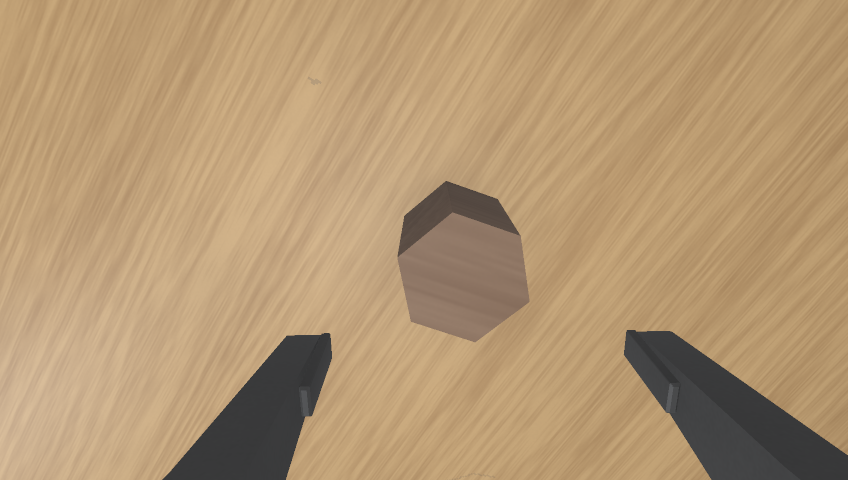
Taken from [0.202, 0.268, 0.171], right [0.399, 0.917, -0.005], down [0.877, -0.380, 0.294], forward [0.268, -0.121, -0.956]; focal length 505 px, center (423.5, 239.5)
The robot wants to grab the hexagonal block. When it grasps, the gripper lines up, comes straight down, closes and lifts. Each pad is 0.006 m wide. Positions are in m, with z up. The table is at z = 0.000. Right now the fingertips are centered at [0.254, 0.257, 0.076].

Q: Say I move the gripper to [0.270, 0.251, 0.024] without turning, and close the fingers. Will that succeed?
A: No.

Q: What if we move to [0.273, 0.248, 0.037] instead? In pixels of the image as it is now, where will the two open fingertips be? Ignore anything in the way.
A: [356, 342] and [563, 340]

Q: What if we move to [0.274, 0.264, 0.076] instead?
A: [398, 408] and [679, 405]

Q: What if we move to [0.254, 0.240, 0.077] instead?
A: [258, 375] and [547, 372]

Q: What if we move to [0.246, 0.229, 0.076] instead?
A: [194, 360] and [483, 357]

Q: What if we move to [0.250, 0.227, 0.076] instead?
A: [195, 378] and [480, 375]

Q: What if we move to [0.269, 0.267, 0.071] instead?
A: [401, 372] and [675, 369]

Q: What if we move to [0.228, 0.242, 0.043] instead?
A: [259, 222] and [491, 219]
